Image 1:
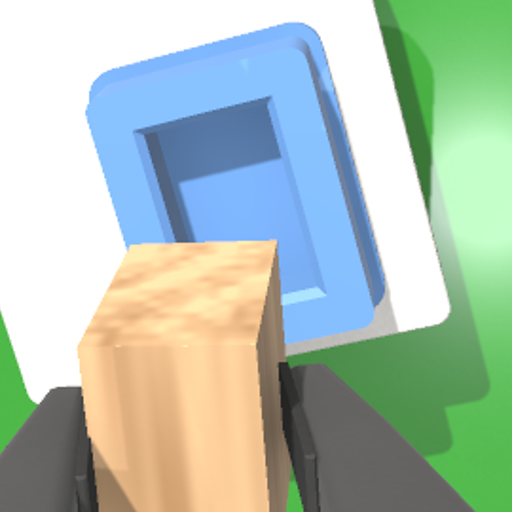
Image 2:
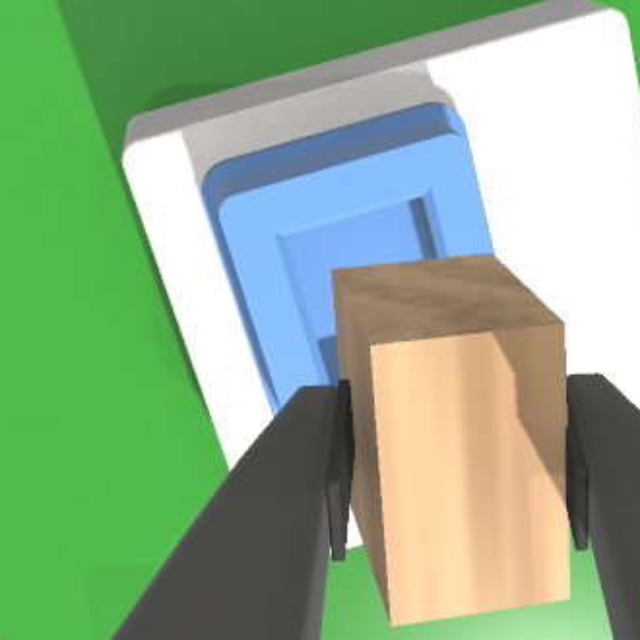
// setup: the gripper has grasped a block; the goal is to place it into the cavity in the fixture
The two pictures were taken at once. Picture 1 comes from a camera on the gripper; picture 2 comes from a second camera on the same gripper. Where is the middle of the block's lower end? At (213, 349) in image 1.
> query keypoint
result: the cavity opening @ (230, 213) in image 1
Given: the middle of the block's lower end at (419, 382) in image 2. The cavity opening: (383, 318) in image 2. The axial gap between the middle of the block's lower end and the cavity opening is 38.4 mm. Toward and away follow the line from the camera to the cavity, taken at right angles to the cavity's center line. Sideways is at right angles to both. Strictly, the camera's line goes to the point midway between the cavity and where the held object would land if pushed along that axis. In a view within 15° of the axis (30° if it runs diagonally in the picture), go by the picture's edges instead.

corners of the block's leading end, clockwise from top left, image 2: (330, 269), (491, 252), (500, 486), (350, 507)
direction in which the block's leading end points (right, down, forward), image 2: [-0.21, -0.33, 0.92]
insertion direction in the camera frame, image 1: [0.14, -0.22, 0.97]
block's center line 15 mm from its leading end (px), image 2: (447, 430)
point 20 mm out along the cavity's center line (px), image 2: (406, 369)

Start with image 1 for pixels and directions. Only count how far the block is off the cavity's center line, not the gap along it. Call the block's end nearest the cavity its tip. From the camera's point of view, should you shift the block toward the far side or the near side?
The near side

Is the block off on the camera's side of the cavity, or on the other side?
the other side
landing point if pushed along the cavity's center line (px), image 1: (241, 247)

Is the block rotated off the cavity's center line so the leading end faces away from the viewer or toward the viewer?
toward

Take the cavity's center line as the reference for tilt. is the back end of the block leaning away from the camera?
yes
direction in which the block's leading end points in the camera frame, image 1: [0.15, -0.26, 0.95]
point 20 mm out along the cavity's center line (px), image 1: (215, 257)

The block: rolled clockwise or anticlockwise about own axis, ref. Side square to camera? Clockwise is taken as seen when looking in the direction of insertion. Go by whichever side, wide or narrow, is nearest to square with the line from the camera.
anticlockwise

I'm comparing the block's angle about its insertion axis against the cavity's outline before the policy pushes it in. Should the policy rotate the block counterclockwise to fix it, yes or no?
Yes.

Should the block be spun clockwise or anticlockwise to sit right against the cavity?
anticlockwise

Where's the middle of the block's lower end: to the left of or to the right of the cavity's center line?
right

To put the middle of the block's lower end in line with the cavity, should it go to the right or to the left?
left
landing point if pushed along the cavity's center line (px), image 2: (371, 281)
